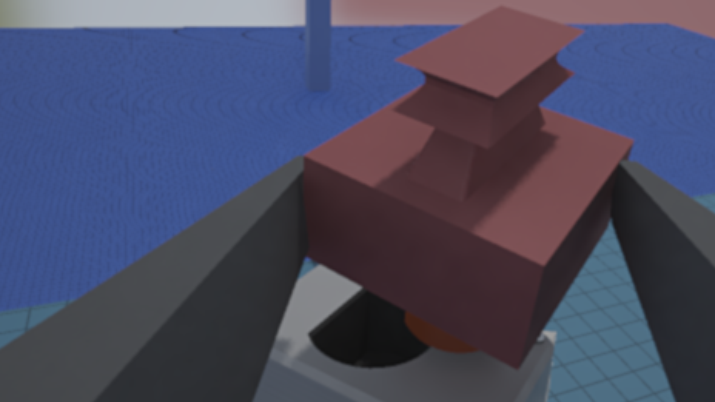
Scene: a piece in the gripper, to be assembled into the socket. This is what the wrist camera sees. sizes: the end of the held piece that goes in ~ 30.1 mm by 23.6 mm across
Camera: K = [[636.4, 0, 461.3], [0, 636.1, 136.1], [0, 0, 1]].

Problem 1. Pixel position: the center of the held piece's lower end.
(455, 311)

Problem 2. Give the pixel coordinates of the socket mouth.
(374, 321)

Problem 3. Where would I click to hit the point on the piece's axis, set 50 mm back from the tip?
(480, 157)

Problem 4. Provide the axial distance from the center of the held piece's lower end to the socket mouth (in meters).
0.0046 m

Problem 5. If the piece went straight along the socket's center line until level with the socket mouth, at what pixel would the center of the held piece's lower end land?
(454, 325)

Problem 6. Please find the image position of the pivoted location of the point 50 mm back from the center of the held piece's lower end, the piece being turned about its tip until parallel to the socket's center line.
(473, 142)

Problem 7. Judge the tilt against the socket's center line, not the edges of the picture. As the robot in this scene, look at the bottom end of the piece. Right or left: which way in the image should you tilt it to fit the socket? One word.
right

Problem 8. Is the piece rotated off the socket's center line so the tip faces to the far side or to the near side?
Far side

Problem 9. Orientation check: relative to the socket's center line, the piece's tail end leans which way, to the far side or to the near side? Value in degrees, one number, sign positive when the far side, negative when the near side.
-9

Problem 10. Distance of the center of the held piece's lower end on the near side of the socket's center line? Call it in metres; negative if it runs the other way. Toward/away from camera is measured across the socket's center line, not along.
-0.0005
